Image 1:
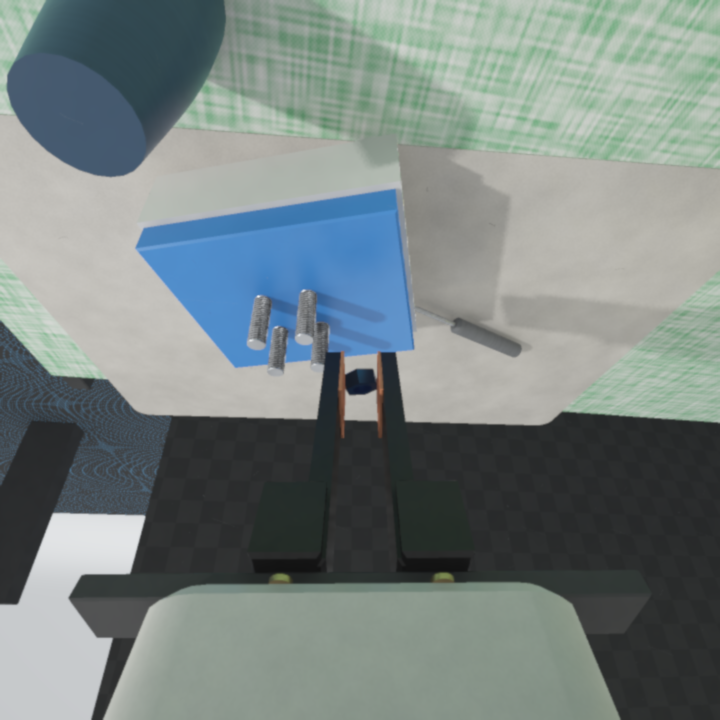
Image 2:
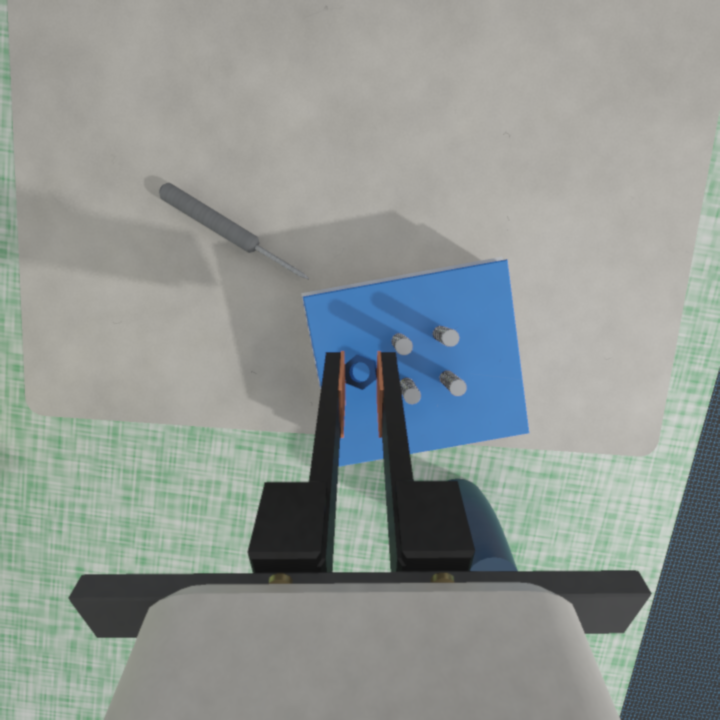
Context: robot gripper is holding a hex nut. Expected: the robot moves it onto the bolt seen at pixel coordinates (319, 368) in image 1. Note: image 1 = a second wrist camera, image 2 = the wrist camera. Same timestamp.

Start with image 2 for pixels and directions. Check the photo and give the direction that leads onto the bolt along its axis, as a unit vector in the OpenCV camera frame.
[-0.01, -0.14, 0.99]
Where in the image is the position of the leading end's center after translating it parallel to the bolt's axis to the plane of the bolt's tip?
(362, 367)
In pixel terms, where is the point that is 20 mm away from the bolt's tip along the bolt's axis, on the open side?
(409, 352)
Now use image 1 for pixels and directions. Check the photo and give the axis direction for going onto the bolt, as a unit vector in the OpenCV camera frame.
[-0.01, -0.84, 0.54]
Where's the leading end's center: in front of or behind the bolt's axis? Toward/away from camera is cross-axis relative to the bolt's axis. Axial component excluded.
In front
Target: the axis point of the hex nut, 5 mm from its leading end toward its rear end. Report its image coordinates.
(361, 385)
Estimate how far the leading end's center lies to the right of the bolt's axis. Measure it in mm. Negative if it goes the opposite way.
+18.0
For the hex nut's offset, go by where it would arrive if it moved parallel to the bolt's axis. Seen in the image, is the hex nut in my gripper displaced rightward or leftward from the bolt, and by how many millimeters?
Rightward, 18.0 mm
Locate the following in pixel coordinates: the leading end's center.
(359, 374)
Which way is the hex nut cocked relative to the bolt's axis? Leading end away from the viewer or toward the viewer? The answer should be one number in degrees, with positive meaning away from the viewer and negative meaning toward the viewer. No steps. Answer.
-7
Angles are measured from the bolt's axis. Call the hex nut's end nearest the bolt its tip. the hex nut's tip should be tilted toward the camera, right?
no
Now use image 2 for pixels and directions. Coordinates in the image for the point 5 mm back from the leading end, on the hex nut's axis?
(360, 372)
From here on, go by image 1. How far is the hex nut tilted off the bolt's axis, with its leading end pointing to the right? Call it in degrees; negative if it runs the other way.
-10
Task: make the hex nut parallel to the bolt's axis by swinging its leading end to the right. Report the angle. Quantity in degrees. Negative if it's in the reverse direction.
+10
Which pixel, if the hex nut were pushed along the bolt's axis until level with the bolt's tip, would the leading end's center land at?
(359, 357)
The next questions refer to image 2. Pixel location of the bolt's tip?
(404, 346)
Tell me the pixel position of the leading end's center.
(362, 371)
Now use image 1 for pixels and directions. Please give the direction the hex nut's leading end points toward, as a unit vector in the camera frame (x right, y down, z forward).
[-0.17, -0.89, 0.42]
